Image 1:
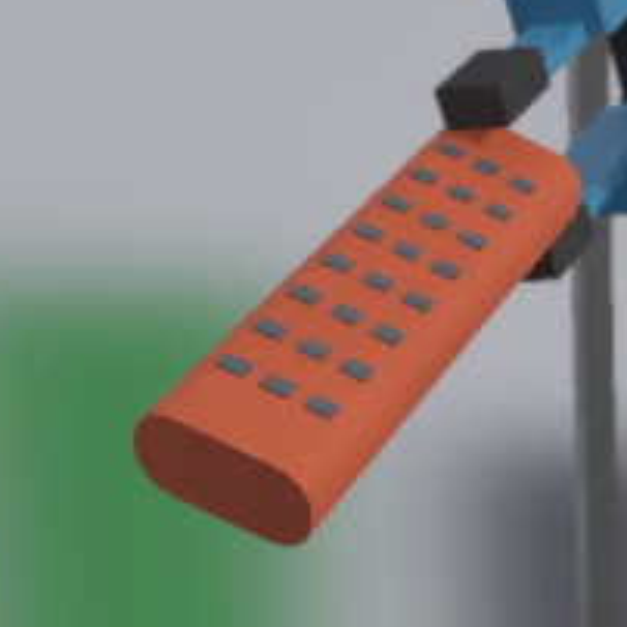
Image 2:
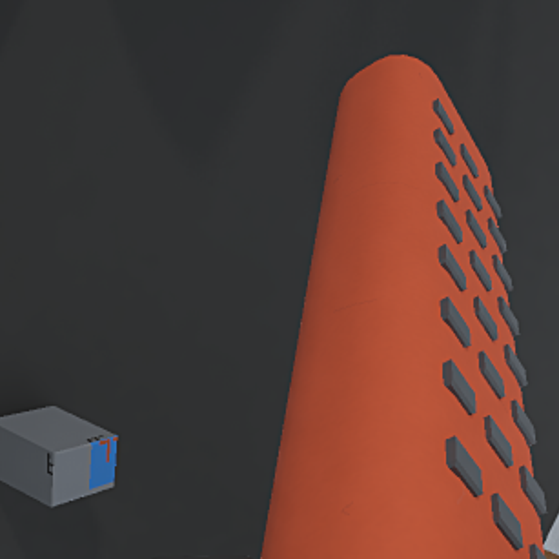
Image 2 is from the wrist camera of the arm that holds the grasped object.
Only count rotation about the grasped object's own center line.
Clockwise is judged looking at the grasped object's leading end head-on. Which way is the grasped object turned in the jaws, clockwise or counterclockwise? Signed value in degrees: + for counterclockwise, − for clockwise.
-30
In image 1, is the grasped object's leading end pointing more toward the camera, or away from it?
toward
